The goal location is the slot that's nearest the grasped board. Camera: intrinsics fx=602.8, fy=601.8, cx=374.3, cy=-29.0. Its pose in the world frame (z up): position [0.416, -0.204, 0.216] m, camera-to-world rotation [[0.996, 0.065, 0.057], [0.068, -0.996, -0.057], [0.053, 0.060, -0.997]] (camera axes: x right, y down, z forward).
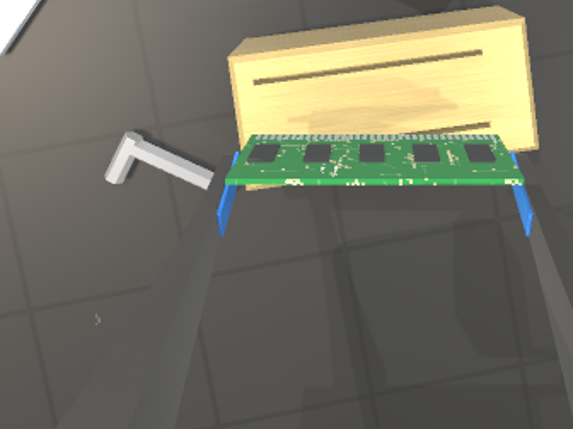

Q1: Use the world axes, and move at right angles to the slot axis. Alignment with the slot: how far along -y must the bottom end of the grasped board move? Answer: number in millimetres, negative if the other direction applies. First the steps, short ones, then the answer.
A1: Move right ≈ 0.8 mm, along [0.97, 0.23, 0.00]
Move farther from the camera ≈ 5.7 mm, along [0.23, -0.97, 0.00]
y: 0.8 × 0.23 + 5.7 × -0.97 = -5.3 mm
Final answer: 5.3
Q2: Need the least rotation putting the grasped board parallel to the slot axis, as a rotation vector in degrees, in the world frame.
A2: [-1, 3, 0]
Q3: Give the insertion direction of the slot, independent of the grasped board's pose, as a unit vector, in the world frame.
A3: [0.00, 0.00, -1.00]
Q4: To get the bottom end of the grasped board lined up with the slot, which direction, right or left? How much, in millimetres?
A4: Right, 0.8 mm
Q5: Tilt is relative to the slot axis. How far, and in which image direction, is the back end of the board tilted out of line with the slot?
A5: 3° to the left
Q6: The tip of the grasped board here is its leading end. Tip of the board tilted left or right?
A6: Right
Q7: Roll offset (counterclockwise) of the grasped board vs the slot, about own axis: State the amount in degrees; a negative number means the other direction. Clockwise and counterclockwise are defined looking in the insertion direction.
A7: -7
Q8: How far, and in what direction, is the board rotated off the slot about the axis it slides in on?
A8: 7 degrees clockwise
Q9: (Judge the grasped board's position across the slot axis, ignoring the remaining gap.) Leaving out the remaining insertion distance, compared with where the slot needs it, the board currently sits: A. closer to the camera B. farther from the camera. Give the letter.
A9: A
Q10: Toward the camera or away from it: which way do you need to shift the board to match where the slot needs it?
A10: Away
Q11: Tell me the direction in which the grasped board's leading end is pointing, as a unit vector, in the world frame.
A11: [0.05, 0.01, -1.00]
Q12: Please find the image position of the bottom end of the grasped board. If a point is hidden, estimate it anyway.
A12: (374, 137)
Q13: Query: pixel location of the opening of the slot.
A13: (377, 140)
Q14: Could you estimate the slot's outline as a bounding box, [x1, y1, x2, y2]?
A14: [266, 121, 487, 158]
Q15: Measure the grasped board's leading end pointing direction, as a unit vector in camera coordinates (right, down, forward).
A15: [0.00, -0.07, 1.00]
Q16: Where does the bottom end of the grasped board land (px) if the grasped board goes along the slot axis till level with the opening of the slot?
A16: (372, 122)
